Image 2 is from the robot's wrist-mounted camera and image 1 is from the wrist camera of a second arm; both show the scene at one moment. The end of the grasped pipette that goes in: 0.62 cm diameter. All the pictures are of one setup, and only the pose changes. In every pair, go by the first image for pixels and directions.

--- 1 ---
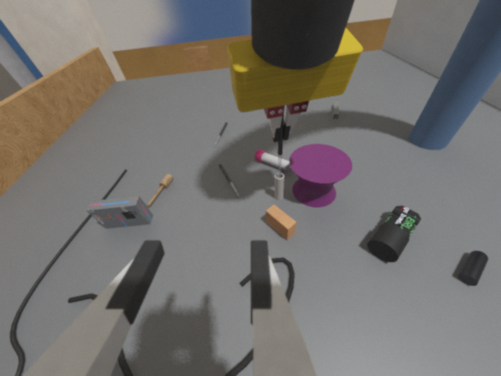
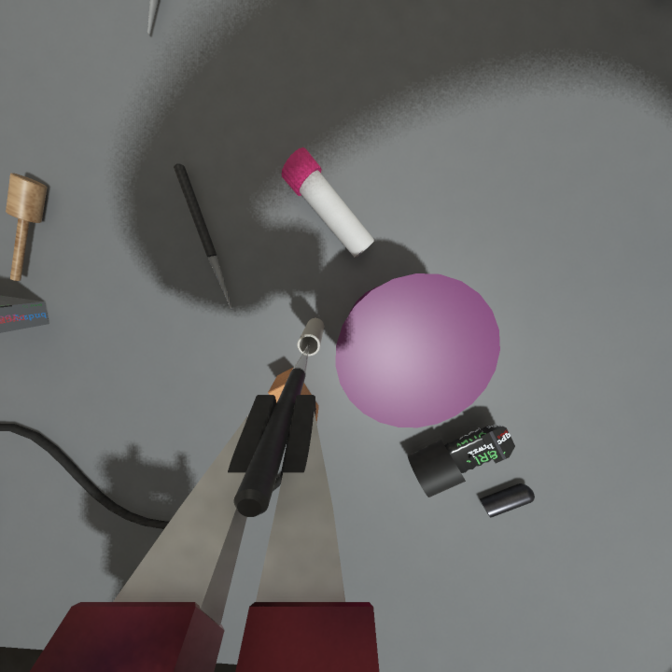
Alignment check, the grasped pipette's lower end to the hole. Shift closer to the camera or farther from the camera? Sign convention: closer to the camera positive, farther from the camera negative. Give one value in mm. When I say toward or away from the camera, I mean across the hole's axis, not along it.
0.0
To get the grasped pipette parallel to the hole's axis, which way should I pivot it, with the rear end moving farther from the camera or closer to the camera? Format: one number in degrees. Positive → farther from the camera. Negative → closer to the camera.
0
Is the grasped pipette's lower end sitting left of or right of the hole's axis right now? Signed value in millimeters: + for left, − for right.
0.0
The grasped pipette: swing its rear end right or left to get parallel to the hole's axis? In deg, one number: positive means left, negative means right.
0
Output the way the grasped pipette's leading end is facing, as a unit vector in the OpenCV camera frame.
[0.08, 0.68, 0.73]

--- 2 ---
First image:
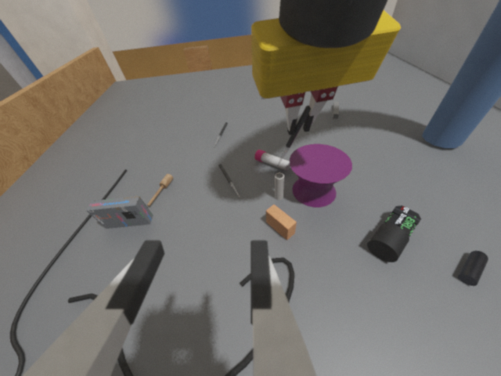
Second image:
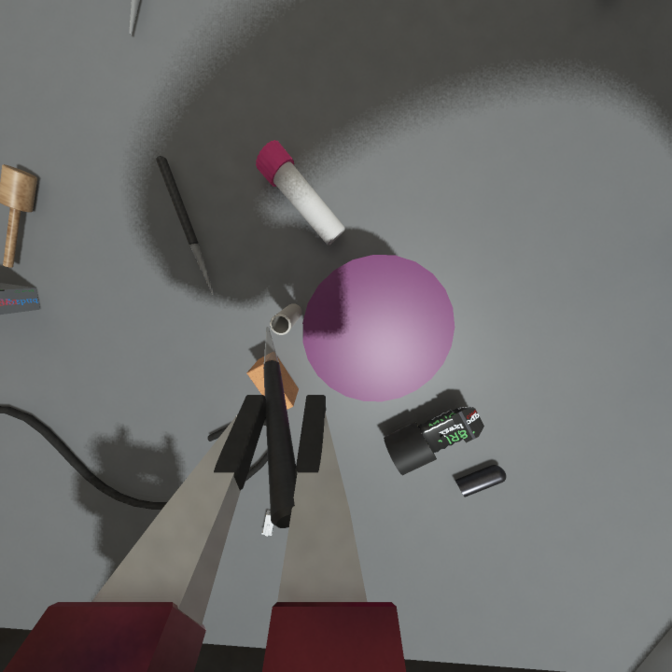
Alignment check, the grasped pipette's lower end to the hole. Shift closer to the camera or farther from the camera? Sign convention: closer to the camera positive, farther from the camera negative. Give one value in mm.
1.2
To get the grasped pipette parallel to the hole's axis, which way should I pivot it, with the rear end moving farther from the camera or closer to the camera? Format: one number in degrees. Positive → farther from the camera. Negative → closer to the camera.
5
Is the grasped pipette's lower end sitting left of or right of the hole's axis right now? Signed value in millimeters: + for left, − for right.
3.5
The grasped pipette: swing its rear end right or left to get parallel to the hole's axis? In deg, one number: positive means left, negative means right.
20
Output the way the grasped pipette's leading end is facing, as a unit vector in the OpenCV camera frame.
[-0.24, 0.57, 0.79]
